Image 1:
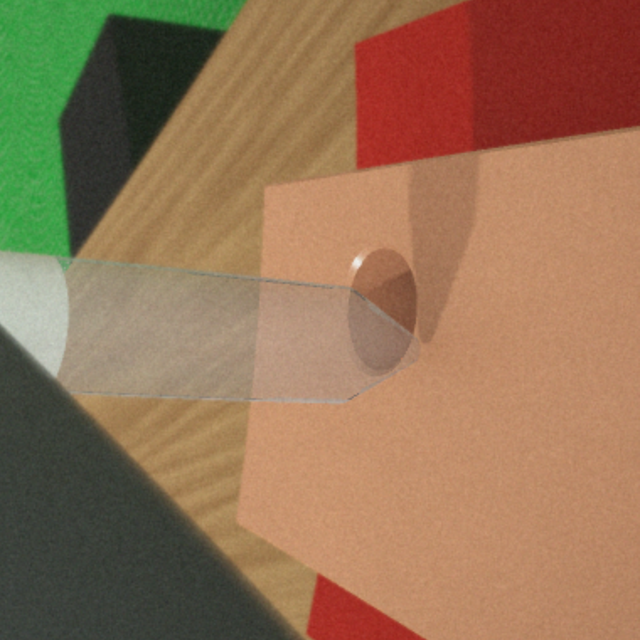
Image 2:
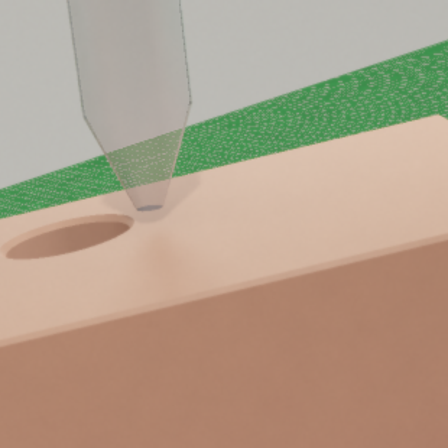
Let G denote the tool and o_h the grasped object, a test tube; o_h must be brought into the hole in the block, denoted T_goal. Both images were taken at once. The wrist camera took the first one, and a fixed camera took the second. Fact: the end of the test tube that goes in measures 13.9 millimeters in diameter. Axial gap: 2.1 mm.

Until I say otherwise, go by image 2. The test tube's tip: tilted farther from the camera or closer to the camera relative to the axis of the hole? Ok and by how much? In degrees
closer, 1.4°
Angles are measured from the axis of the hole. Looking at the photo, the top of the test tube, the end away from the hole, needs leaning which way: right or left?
left
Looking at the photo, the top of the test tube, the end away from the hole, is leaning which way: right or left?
right
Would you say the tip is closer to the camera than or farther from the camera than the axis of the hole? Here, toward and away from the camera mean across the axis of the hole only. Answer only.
closer
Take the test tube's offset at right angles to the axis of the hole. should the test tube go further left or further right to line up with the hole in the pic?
further left
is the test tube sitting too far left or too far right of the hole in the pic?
too far right
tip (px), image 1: (411, 349)
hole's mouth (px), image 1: (376, 308)
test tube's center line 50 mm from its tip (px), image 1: (53, 324)
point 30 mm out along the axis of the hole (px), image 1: (187, 296)
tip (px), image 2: (149, 208)
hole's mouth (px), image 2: (66, 236)
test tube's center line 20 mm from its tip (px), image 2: (129, 47)
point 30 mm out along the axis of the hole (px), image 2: (11, 2)
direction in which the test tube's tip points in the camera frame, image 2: [0.13, 0.91, 0.39]
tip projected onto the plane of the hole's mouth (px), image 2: (153, 224)
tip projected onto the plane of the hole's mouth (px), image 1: (423, 350)
